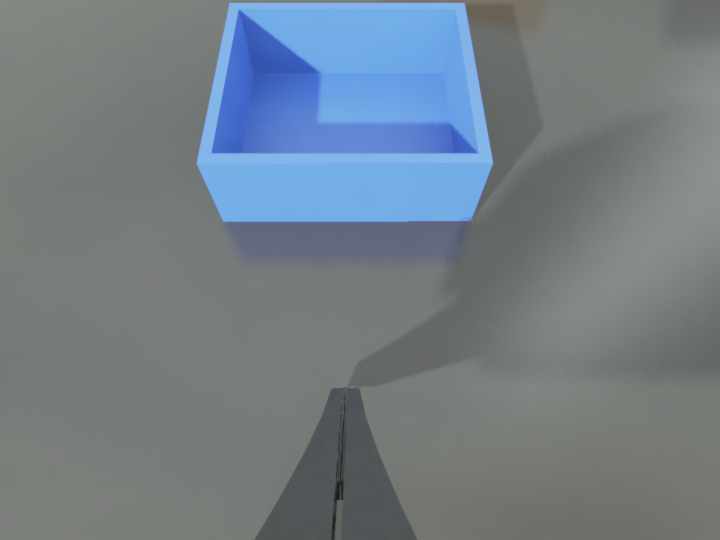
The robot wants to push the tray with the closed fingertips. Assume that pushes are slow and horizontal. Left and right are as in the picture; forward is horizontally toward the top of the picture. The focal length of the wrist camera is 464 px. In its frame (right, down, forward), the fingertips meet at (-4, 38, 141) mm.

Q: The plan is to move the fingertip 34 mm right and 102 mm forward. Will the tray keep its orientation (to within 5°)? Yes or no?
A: No

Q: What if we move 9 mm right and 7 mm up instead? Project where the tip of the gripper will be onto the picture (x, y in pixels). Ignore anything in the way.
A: (374, 387)
